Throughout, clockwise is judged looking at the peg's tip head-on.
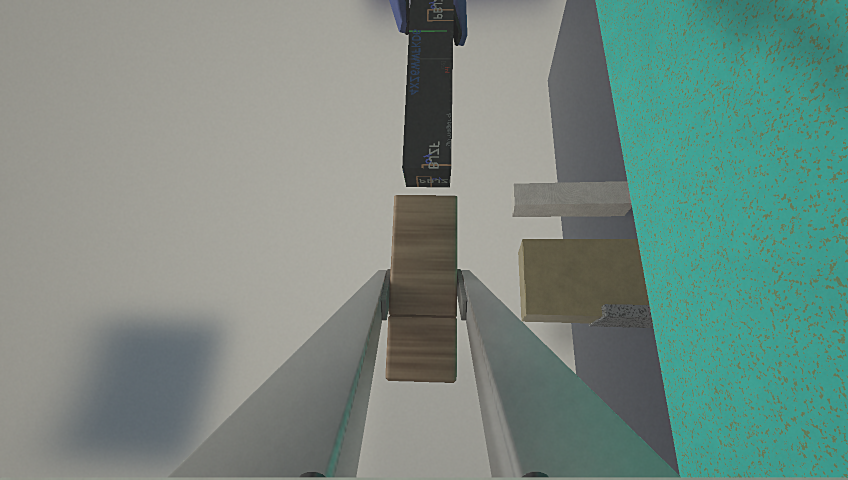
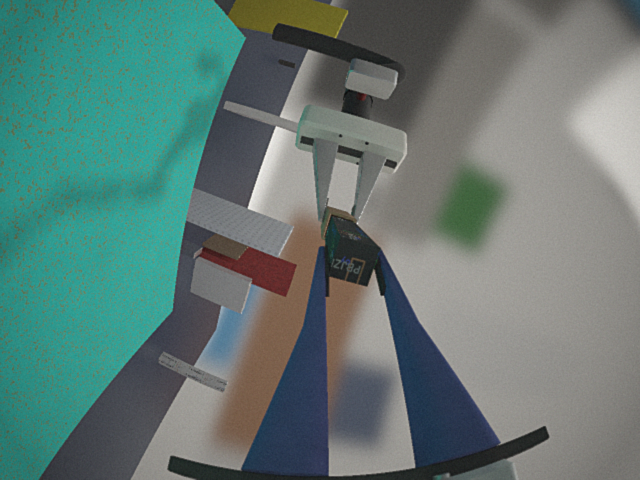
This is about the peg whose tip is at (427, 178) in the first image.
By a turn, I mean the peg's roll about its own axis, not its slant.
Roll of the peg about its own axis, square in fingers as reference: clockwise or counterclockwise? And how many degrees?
counterclockwise, 16°

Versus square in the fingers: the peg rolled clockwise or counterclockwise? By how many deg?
counterclockwise, 16°
